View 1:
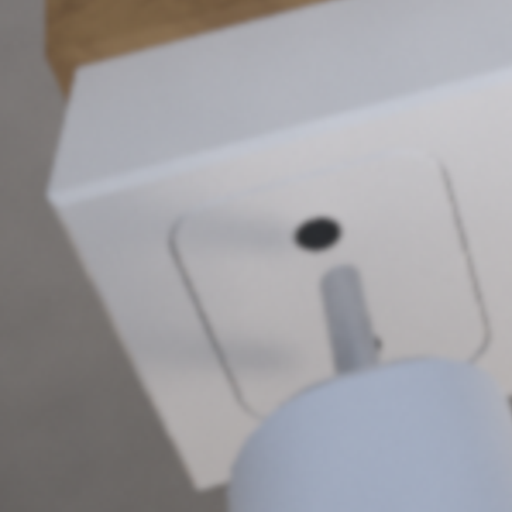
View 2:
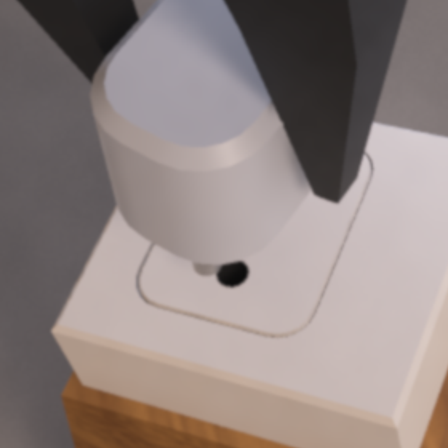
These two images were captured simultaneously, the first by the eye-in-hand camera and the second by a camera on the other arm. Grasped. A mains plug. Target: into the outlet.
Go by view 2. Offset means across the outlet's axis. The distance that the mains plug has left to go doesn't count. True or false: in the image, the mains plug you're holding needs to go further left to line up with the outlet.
False

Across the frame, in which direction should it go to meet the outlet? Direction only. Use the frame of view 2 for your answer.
right

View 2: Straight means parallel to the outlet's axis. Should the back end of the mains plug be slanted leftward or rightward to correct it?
It should be slanted leftward.

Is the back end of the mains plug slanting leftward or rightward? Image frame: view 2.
It slants rightward.

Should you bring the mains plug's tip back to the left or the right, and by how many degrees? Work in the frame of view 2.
The right, 6°

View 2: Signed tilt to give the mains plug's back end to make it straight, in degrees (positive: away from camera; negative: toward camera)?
+3°

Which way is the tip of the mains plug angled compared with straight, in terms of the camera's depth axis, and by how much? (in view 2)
Away from the camera, 3°

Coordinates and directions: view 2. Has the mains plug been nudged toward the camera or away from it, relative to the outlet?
Toward it

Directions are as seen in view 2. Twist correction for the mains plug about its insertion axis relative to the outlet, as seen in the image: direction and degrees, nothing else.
counterclockwise 12°

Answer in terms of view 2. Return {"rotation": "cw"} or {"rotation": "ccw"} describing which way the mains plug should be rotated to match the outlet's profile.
{"rotation": "ccw"}
